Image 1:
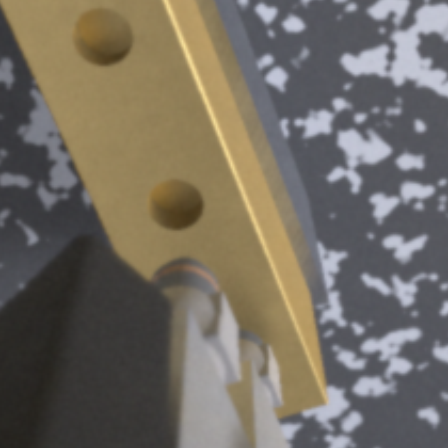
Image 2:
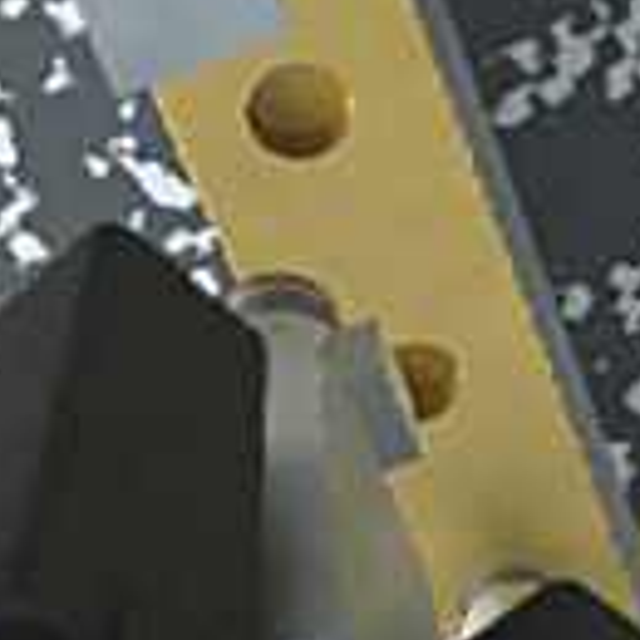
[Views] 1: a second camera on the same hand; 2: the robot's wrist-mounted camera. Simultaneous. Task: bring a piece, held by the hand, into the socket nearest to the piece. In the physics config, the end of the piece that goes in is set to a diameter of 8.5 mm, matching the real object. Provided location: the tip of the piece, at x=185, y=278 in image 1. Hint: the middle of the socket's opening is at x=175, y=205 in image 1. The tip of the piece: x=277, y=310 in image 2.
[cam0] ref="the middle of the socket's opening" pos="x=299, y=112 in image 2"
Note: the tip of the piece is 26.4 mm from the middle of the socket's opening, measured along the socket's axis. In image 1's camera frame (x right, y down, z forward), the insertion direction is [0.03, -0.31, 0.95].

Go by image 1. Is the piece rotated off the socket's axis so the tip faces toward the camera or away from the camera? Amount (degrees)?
0 degrees
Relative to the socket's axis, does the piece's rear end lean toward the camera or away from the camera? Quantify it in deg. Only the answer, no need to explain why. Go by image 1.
0 degrees
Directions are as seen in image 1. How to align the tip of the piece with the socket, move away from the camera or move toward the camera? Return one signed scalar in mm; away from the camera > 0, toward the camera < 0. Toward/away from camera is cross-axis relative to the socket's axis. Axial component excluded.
4.5
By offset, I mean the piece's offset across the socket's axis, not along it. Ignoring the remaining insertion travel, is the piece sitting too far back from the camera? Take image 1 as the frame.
No.
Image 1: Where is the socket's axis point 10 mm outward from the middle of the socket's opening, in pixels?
x=171, y=238
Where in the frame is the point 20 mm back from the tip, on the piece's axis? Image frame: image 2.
x=288, y=478
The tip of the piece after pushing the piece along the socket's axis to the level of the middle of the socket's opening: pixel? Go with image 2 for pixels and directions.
x=267, y=159
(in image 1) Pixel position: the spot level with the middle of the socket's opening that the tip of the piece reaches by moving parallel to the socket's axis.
x=192, y=180
